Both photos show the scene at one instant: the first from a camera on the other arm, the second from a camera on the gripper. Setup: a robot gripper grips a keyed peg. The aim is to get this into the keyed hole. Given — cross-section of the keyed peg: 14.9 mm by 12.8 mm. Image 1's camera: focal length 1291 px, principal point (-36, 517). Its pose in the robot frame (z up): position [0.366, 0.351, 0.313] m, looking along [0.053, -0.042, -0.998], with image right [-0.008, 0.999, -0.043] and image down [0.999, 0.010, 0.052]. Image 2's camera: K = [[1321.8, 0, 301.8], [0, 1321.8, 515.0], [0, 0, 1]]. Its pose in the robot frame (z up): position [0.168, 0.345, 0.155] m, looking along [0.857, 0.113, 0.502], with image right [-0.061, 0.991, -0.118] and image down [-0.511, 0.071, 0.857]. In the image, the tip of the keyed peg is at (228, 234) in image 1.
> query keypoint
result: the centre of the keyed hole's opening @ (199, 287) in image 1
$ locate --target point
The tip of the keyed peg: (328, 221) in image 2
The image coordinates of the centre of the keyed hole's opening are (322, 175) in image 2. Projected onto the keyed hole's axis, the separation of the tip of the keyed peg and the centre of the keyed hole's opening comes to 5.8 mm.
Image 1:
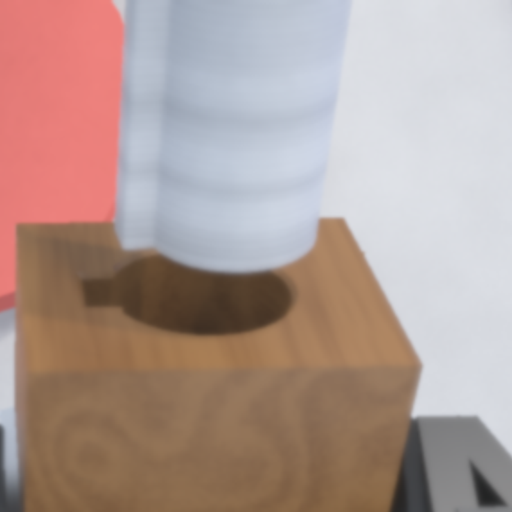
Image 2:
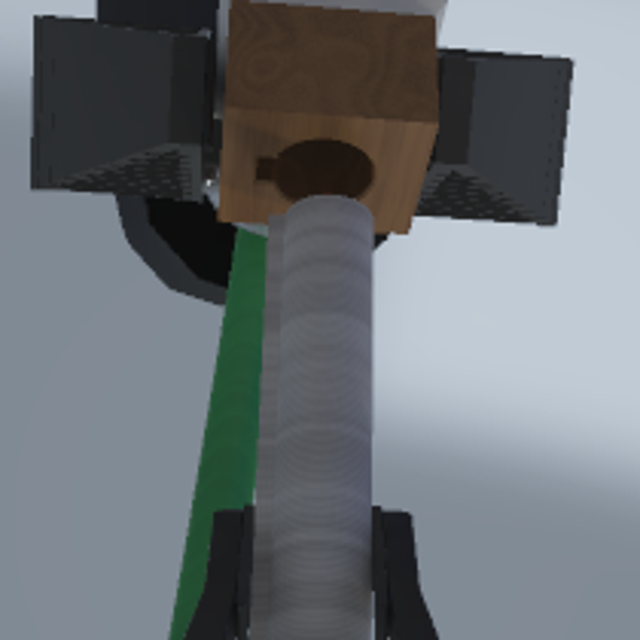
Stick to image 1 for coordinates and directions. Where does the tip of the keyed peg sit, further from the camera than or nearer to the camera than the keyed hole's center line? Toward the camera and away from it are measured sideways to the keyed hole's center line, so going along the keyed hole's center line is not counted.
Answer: Nearer
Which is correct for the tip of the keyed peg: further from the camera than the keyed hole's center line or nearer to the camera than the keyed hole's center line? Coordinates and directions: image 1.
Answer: Nearer
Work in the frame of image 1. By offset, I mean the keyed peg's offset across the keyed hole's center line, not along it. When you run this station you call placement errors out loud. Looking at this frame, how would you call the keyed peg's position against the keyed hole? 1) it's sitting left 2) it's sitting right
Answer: 2
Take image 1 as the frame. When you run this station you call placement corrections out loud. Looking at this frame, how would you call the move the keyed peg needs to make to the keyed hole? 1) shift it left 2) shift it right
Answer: 1
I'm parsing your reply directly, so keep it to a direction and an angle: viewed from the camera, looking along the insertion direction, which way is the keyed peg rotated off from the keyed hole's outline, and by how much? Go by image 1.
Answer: counterclockwise 5°
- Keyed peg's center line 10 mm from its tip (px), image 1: (242, 105)
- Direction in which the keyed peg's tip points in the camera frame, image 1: [0.03, 0.79, 0.62]
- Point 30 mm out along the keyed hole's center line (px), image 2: (319, 357)
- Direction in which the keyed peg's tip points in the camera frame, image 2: [0.03, -0.91, 0.41]
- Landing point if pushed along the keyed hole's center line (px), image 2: (329, 187)
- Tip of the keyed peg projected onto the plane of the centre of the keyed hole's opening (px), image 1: (220, 303)
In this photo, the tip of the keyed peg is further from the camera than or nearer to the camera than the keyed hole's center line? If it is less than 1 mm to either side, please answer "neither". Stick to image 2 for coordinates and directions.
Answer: Further
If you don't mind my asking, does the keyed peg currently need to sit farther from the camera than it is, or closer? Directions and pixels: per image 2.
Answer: closer
